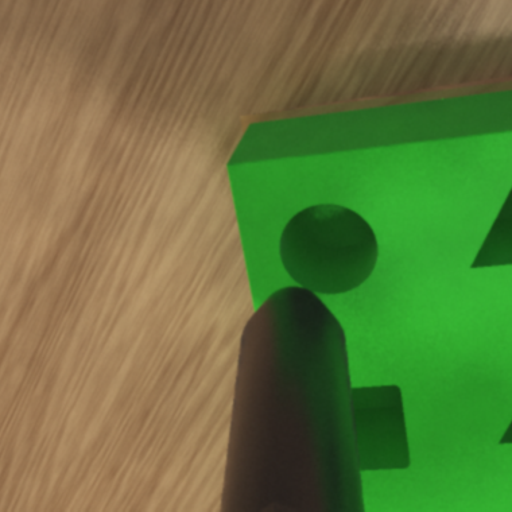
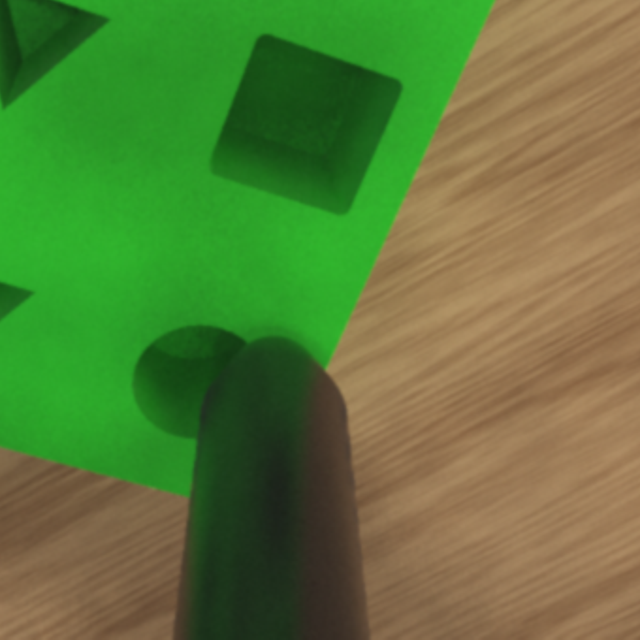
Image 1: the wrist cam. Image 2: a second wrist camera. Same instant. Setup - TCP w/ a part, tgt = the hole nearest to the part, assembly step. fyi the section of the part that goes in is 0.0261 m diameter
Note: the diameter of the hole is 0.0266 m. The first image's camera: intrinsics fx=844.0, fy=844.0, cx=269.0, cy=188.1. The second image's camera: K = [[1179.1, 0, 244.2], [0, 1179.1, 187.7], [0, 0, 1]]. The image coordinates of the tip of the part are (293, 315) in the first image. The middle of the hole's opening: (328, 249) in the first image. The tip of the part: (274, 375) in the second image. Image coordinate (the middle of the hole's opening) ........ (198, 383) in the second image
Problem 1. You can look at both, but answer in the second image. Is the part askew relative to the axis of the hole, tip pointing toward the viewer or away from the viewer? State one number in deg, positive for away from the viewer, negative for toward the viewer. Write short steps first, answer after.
If it were straight, the part would be seen about 32° from end-on
It's seen about 29° from end-on
Its tail end leans 32 - 29 = 3° toward the viewer, so its tip points away from the viewer
=> 3
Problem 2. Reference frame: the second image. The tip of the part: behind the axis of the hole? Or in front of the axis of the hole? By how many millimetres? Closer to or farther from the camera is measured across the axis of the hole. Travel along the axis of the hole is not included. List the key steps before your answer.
The second image: tip at (274, 375), hole at (198, 383)
The first image: tip at (293, 315), hole at (328, 249)
Let g be the gap along the axis, d the offset away from the second image's camera, and s the offset to the right in the second image
s ≈ 14.7 mm
In the second image it looks -0.6 mm out along the axis: 0.53 g + 0.85 d - 0.05 s = -0.6
In the first image it looks 18.4 mm out along the axis: 0.41 g - 0.68 d + 0.61 s = 18.4
Solving: g = 11.4 mm, d = -7.0 mm
=> 7.0 mm in front
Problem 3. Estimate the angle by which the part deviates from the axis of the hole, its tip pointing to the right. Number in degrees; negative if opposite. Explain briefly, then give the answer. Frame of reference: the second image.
Tip at (274, 375)
50 mm back along its center line: (272, 540)
If it were straight, that would be at (302, 553)
The difference has a component of 28.9 px to the left
At about 6.69 px/mm, that's 28.9 / 6.69 = 4.3 mm
Its tail end leans asin(4.3 / 50) = 5° that way, so its tip points to the right
=> 5
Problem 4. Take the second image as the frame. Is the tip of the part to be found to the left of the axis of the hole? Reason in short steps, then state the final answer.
Tip at (274, 375), hole at (198, 383)
Gap along the axis ≈ 11.4 mm
Pushed straight in, it lands at (269, 345)
Its miss has a component of 74.2 px to the right
Scale that way ≈ 5.03 px/mm
Offset = 74.2 / 5.03 = 14.8 mm
=> no
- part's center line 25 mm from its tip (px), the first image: (293, 366)
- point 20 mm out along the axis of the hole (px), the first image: (322, 283)
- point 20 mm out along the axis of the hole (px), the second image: (201, 441)
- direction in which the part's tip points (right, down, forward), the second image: [0.03, -0.34, 0.94]
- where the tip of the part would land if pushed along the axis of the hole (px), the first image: (297, 295)
